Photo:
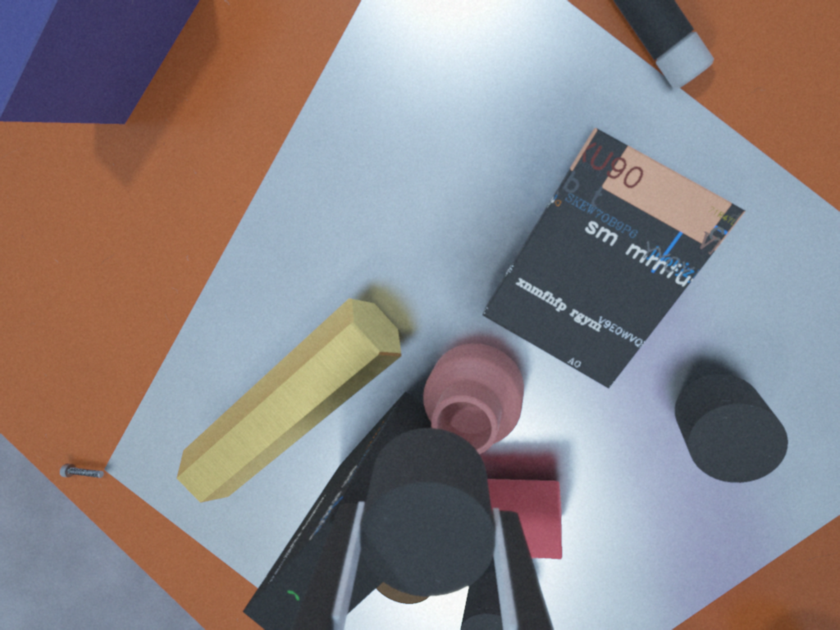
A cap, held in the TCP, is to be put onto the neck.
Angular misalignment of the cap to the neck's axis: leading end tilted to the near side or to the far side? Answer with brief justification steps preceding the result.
If it were straight, the cap would be seen about 37° from end-on
It's seen about 33° from end-on
Its rear end leans 37 - 33 = 4° to the near side, so its leading end points to the far side
=> Far side
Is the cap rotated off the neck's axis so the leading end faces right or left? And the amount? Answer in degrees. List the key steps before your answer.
Leading end at (429, 478)
20 mm back along its center line: (427, 524)
If it were straight, that would be at (412, 524)
The difference has a component of 14.6 px right
At about 4.0 px/mm, that's 14.6 / 4.0 = 3.6 mm
Its rear end leans asin(3.6 / 20) = 10° that way, so its leading end points left
=> 10 deg left
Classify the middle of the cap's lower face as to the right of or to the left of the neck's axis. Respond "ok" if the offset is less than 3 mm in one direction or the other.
Left
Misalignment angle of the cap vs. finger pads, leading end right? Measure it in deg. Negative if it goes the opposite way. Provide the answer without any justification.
0
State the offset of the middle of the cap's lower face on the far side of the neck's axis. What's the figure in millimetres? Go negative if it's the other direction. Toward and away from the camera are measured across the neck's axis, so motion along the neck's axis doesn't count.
-13.8
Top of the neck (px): (464, 426)
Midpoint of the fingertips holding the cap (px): (428, 517)
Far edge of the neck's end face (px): (454, 452)
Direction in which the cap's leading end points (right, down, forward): [0.04, -0.28, 0.96]
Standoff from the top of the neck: 56.5 mm
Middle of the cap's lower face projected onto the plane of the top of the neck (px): (461, 392)
